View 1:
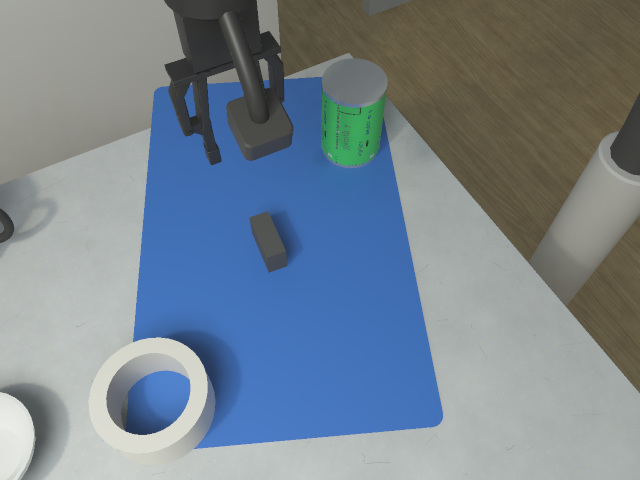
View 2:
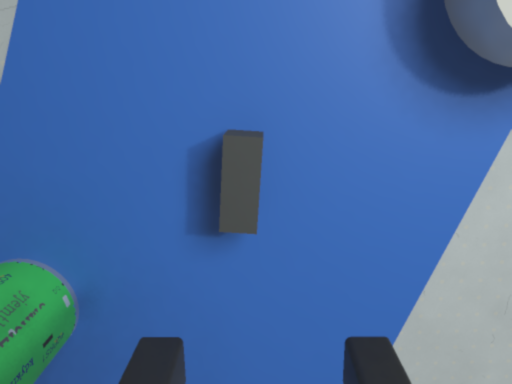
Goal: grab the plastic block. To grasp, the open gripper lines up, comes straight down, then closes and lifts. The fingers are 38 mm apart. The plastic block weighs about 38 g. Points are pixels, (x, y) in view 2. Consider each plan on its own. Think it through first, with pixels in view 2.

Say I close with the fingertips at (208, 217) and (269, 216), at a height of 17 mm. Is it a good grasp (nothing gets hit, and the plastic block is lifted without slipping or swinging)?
Way in: clear.
The fingers overlap it by 16 mm from their tips.
Width at the pads: 22 mm
Once gripped, the pads press on it head-on.
Weight: about 38 g
Center of mass: (242, 179), 25 mm horizontally from the middle of where it's gripped
The pads can hold that.
Answer: Yes

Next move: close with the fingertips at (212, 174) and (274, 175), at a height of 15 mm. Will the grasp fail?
Way in: clear.
The fingers overlap it by 18 mm from their tips.
Width at the pads: 22 mm
Once gripped, the pads press on it head-on.
Weight: about 38 g
Center of mass: (242, 179), 3 mm horizontally from the middle of where it's gripped
The pads can hold that.
Answer: No

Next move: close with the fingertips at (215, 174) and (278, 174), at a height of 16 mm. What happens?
Way in: clear.
The fingers overlap it by 17 mm from their tips.
Width at the pads: 22 mm
Once gripped, the pads press on it head-on.
Weight: about 38 g
Center of mass: (242, 179), 3 mm horizontally from the middle of where it's gripped
The pads can hold that.
Answer: It's held firmly, and lifts cleanly.

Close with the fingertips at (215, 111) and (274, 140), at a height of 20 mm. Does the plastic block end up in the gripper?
Way in: clear.
The fingers overlap it by 13 mm from their tips.
They meet a corner or a slope.
That's too steep for friction to hold.
Answer: No

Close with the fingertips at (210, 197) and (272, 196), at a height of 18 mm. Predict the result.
Way in: clear.
The fingers overlap it by 15 mm from their tips.
Width at the pads: 22 mm
Once gripped, the pads press on it head-on.
Weight: about 38 g
Center of mass: (242, 179), 10 mm horizontally from the middle of where it's gripped
The pads can hold that.
Answer: It's held firmly, and lifts cleanly.

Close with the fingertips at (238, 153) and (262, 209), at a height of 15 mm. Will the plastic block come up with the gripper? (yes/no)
Way in: a finger hits the plastic block at (252, 223).
Answer: no
